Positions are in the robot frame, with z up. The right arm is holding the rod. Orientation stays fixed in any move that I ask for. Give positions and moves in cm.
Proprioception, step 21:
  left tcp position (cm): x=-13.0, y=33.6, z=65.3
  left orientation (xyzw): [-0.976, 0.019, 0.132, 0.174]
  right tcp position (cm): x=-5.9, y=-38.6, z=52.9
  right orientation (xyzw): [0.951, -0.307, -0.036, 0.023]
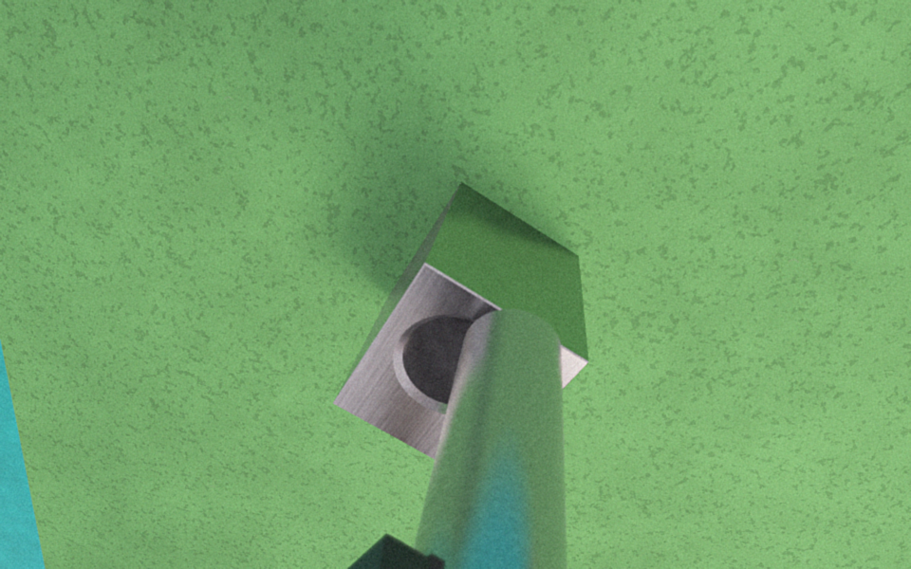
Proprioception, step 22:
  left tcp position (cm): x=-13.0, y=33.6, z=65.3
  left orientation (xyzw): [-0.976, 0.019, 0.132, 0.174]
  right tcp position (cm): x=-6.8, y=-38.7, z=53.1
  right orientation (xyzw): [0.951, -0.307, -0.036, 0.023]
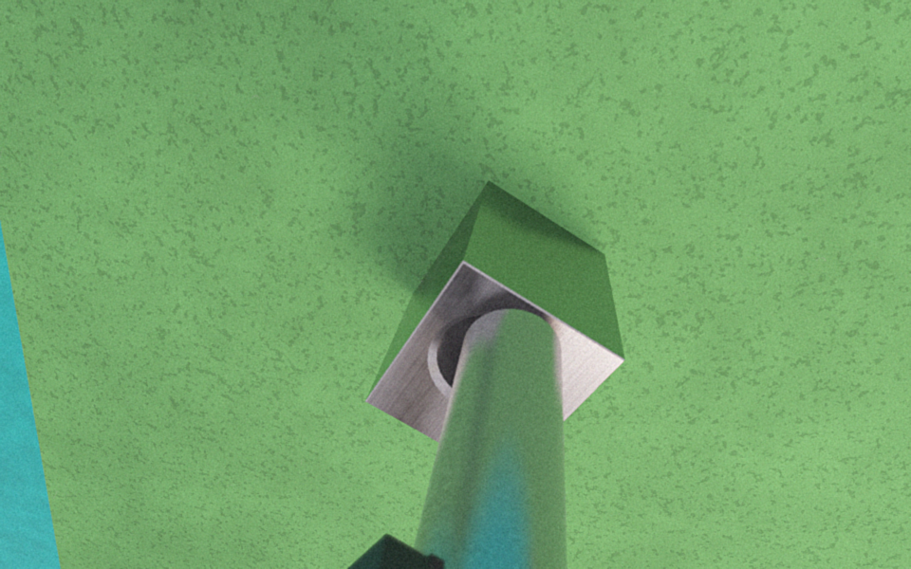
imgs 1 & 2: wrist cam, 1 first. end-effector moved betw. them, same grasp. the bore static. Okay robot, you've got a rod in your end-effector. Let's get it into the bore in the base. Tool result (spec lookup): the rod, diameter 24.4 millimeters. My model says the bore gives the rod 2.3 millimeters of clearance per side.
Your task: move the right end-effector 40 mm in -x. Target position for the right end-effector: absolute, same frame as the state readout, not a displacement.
x=-10.8, y=-38.7, z=53.1
